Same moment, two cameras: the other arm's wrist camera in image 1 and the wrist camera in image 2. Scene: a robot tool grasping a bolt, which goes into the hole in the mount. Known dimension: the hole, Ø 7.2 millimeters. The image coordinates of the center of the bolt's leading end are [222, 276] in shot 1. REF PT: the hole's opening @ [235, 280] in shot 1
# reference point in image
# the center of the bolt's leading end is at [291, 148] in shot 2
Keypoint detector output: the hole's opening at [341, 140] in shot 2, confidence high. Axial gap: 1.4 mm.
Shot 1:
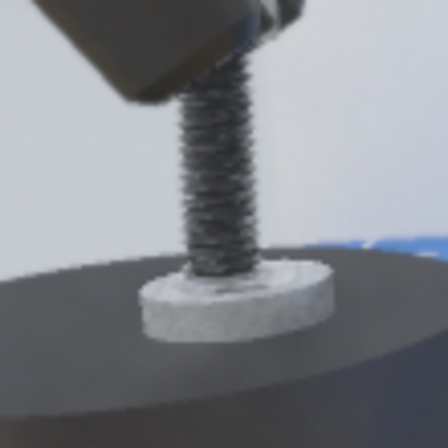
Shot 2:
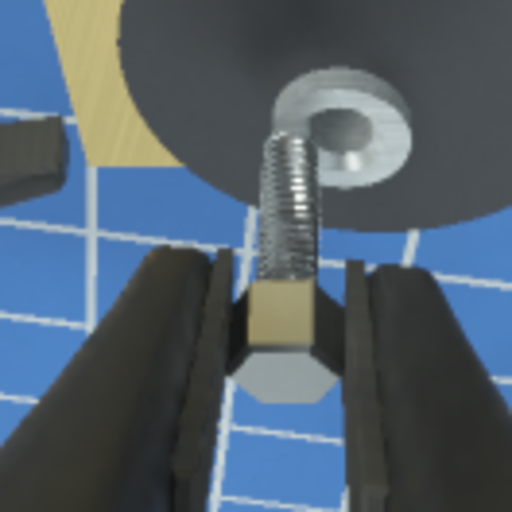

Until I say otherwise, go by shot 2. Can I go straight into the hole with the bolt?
Not yet. Swing the bolt's rear end 4° towards the camera, pivoting on its tip. Move the bolt 5.2 mm right. Then push it straight in.
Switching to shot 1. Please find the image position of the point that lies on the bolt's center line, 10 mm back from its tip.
[216, 140]
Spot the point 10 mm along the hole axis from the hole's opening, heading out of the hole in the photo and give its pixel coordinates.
[221, 151]
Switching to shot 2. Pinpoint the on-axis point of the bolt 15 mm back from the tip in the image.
[287, 286]
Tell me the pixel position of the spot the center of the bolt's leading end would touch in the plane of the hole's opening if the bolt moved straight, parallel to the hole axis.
[291, 137]
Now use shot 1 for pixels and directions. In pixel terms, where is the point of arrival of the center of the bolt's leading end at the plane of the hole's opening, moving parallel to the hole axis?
[224, 295]
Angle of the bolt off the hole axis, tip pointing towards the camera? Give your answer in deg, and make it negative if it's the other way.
1
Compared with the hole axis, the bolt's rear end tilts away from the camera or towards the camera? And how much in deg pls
1° away
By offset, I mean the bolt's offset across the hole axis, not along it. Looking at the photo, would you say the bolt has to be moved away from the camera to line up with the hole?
Yes
